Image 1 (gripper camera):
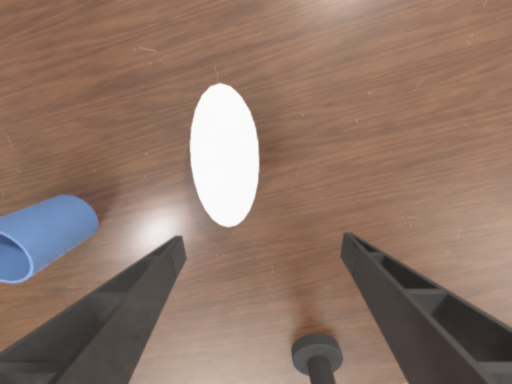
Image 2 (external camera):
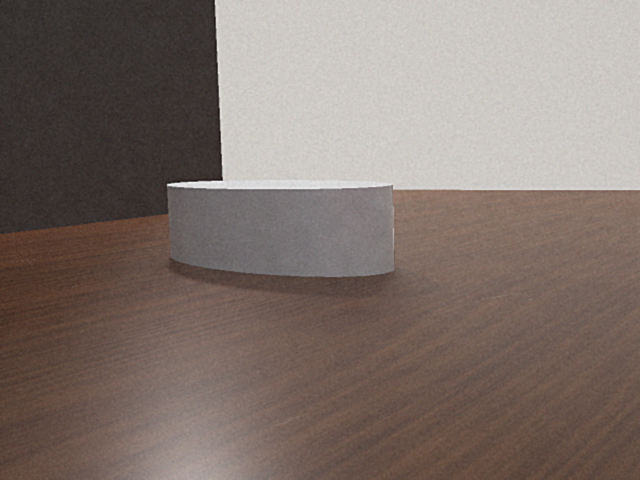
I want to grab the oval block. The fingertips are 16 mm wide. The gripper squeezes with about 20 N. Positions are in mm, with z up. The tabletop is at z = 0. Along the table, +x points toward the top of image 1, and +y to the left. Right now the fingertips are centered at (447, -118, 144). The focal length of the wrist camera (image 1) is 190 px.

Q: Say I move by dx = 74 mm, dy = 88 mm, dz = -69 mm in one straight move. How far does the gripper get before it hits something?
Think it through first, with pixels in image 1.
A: Path of the gripper's tip: (262, 246) to (148, 109)
Height above the table: 144 mm to 75 mm
Nothing is in the way.
Answer: All the way
